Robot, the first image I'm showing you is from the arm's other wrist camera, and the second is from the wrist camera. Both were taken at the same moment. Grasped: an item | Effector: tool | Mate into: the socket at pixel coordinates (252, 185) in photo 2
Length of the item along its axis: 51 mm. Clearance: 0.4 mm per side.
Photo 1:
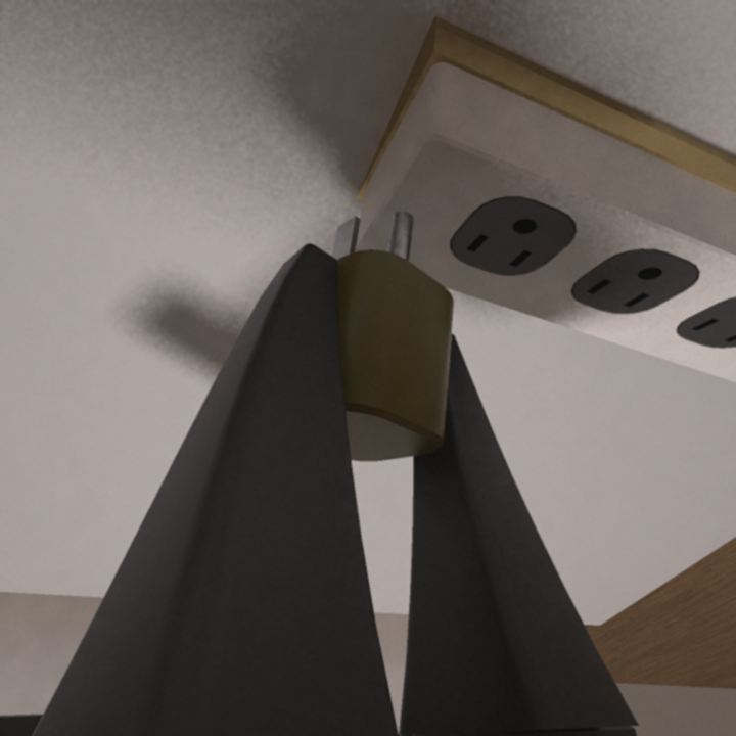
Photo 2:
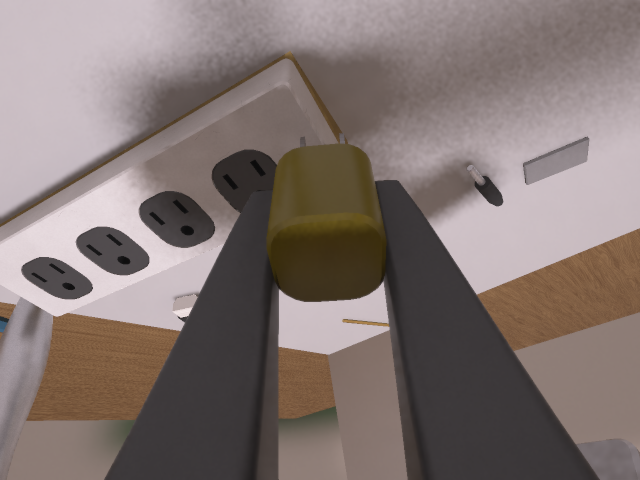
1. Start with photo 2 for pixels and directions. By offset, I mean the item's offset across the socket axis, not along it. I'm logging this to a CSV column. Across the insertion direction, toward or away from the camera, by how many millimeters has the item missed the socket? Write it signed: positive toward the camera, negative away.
20.5
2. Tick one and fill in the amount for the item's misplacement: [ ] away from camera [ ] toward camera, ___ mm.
Toward camera, 20.5 mm
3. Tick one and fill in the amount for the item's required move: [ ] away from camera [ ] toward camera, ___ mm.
Away from camera, 20.5 mm
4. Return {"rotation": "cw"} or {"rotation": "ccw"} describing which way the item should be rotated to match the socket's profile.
{"rotation": "ccw"}
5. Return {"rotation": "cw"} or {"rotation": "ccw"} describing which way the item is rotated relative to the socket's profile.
{"rotation": "cw"}
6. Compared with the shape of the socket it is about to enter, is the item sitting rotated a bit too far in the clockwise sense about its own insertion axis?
Yes
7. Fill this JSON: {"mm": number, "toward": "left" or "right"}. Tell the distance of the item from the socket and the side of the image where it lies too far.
{"mm": 24.8, "toward": "right"}
